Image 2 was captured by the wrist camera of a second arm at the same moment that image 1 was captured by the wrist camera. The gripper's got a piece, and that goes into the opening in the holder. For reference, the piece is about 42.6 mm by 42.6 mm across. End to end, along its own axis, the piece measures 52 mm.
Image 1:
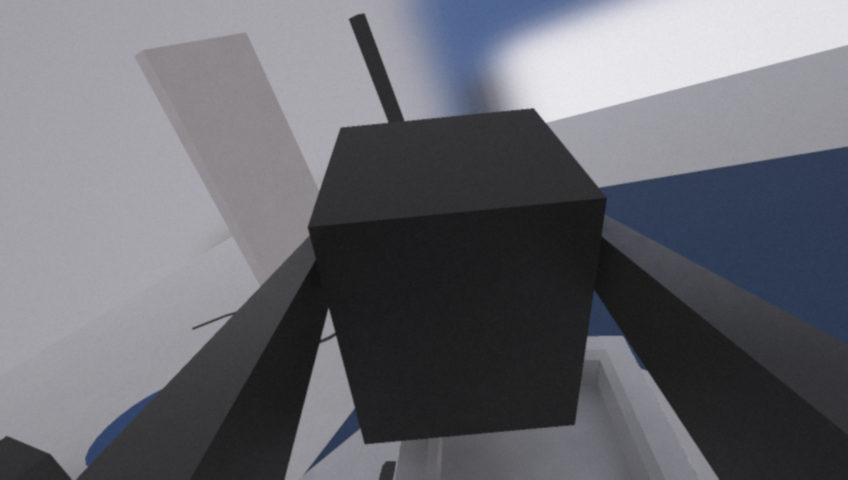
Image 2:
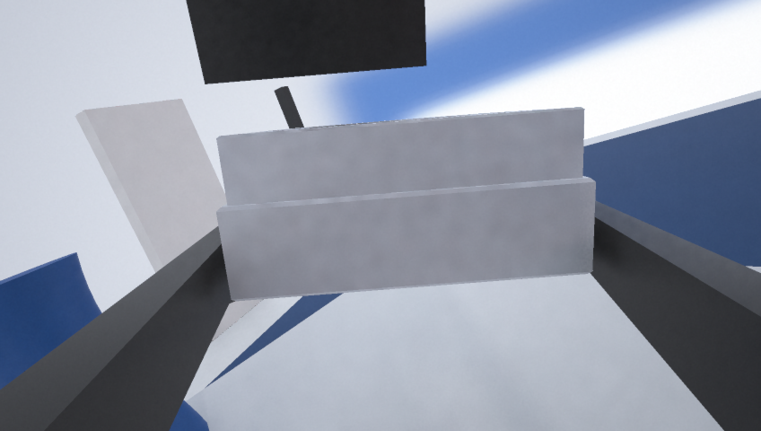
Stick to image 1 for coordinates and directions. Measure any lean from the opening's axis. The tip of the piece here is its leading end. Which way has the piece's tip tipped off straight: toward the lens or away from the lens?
Away from the lens, by 10°.

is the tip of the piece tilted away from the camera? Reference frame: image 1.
yes

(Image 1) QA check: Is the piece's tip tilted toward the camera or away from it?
The tip is tilted 10° away from the camera.

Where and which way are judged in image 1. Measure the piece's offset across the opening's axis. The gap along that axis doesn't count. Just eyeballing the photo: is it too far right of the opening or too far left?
It's too far left.

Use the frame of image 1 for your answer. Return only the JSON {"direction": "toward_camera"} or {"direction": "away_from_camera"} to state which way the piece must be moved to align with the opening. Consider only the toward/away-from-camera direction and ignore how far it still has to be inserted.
{"direction": "toward_camera"}

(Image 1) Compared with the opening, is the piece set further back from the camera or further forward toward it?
Further back

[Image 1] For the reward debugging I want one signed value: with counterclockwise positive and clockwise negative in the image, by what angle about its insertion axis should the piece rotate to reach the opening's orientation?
-6°

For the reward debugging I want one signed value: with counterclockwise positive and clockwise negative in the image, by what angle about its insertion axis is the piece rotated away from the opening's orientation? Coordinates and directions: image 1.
6°

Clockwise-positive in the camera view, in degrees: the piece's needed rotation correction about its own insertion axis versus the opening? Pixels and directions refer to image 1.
6°
